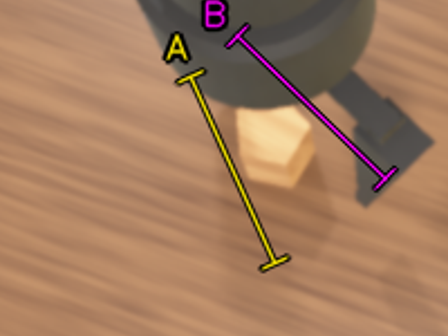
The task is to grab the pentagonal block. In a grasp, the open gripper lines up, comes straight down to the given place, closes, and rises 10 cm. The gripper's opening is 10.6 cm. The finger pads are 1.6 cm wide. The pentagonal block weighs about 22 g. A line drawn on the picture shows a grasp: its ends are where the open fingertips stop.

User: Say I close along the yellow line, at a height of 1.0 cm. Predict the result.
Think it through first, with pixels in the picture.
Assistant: Open fingertips: [190, 76] and [274, 263]
Way in: clear.
The fingers overlap it by 3.4 cm from their tips.
They only catch its edge, so the first finger pushes it aside.
Answer: A finger catches its edge, and pushes it aside.
